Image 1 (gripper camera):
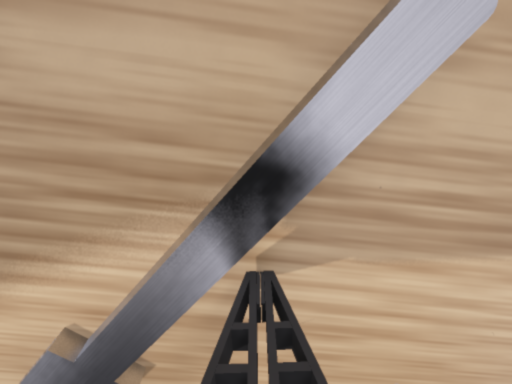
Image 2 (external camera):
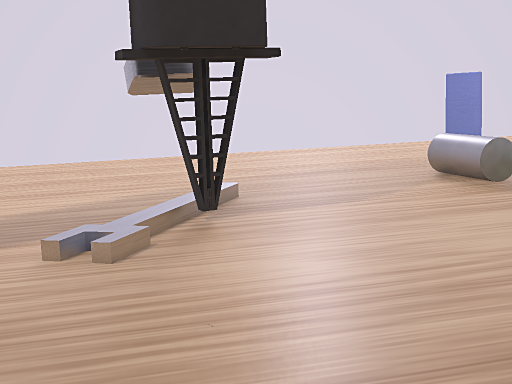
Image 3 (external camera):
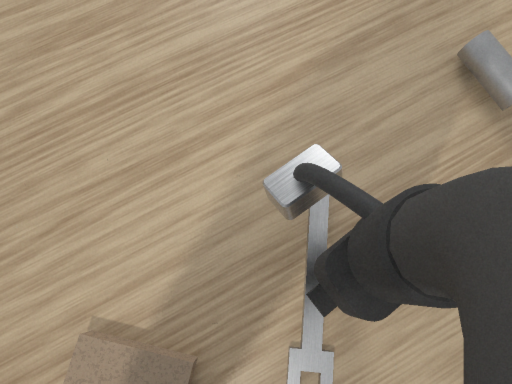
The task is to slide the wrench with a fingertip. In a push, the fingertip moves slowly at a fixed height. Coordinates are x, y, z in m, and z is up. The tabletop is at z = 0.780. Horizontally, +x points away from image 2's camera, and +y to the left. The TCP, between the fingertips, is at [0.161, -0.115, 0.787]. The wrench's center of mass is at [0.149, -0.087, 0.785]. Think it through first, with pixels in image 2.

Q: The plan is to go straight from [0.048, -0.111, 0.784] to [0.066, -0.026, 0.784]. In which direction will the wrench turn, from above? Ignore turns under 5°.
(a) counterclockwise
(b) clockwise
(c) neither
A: Center of mass: [163, 216]
Path: [184, 252] to [28, 250]
Looking along the push, its line passes 0.094 m left of the center of mass.
Pushing on the left turns it clockwise.
Answer: b
